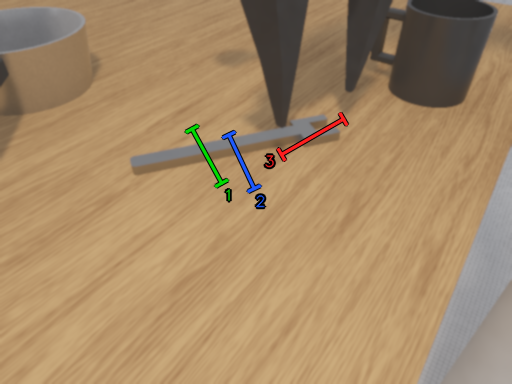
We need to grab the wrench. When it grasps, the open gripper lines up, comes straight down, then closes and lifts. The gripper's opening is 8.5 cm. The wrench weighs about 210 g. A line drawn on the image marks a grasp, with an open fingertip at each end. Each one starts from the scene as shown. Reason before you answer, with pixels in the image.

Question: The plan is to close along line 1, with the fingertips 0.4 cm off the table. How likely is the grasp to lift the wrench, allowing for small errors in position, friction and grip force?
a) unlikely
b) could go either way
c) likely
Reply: Open fingertips: [192, 128] and [221, 183]
Way in: clear.
The fingers overlap it by 0.4 cm from their tips.
Width at the pads: 1.4 cm
Once gripped, the pads press on it head-on.
Weight: about 210 g
Center of mass: [247, 143], 3.8 cm horizontally from the middle of where it's gripped
The pads can hold that.
Answer: c

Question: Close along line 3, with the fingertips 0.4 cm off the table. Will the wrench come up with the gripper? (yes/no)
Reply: Open fingertips: [281, 154] and [343, 119]
Way in: clear.
The fingers overlap it by 0.5 cm from their tips.
Width at the pads: 2.6 cm
Once gripped, the pads press on it about 15° from head-on.
Weight: about 210 g
Center of mass: [247, 143], 5.8 cm horizontally from the middle of where it's gripped
The pads can hold that.
Answer: yes
